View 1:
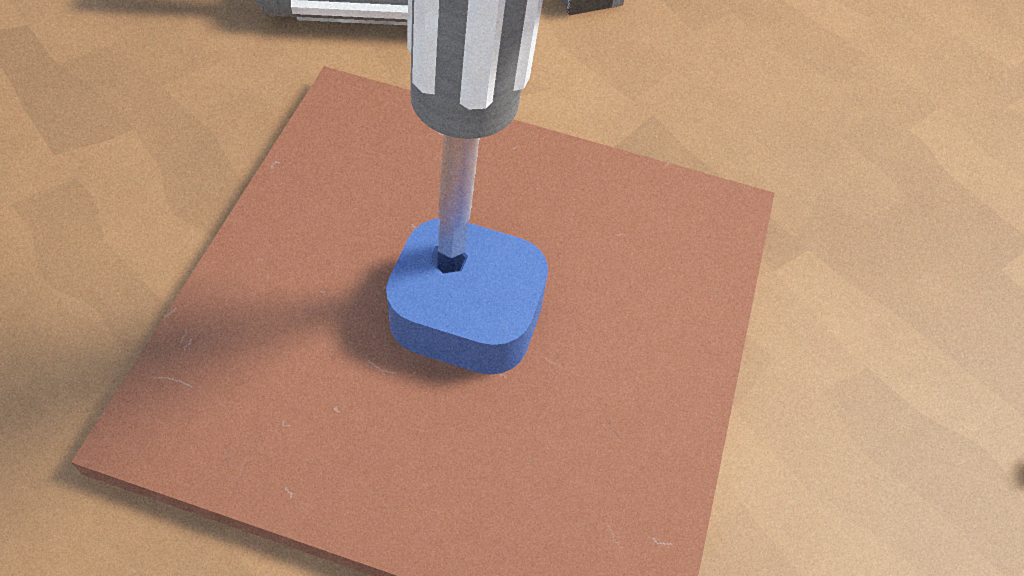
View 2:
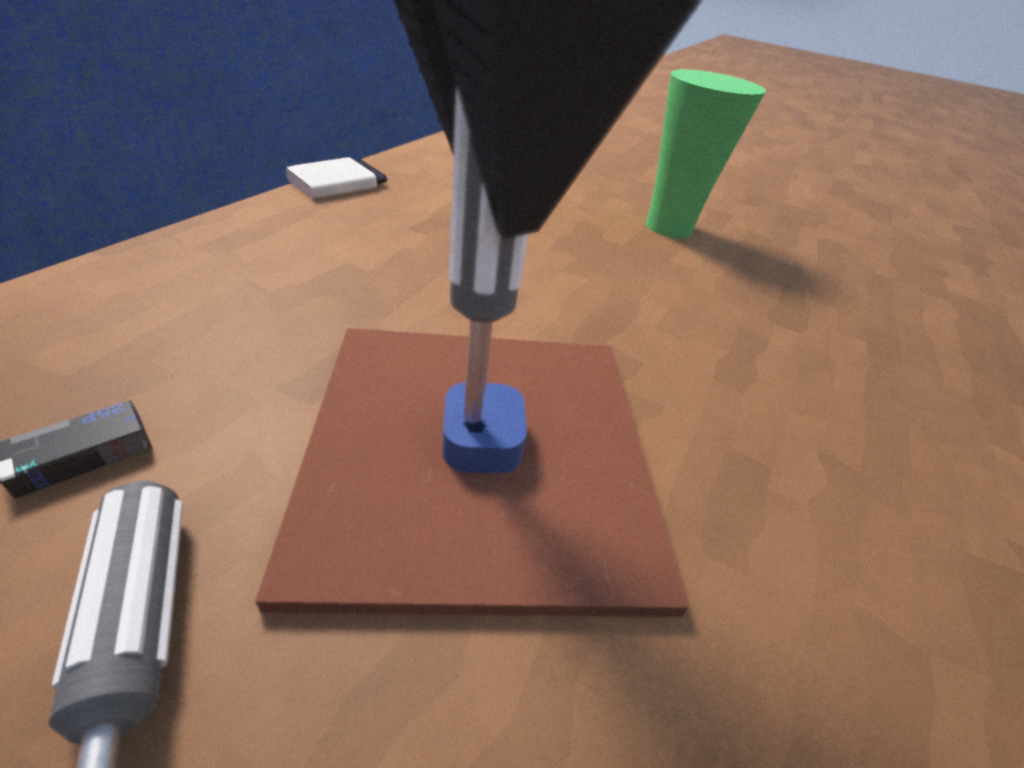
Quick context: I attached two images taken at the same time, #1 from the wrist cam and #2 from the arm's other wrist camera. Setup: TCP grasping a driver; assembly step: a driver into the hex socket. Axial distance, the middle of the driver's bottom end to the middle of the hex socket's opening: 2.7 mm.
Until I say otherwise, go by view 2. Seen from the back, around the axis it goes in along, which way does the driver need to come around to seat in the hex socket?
Clockwise

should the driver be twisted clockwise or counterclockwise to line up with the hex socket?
clockwise

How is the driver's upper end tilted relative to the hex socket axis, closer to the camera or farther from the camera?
farther

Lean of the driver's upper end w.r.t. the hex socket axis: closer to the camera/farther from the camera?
farther
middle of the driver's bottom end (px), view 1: (451, 246)
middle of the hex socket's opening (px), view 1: (448, 258)
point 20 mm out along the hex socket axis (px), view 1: (449, 190)
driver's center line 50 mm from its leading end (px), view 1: (470, 39)
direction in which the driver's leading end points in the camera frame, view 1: [-0.11, 0.53, 0.84]
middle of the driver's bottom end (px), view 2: (472, 417)
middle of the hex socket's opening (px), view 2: (475, 424)
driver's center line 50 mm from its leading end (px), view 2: (487, 258)
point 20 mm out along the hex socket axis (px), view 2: (480, 372)
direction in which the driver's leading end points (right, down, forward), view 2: [-0.11, 0.77, 0.62]
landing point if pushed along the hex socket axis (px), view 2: (472, 424)
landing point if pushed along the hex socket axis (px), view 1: (451, 254)

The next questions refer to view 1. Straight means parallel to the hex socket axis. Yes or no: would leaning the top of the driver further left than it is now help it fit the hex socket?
yes

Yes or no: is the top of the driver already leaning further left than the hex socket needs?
no

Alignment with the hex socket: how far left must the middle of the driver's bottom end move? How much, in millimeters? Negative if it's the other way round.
0.5
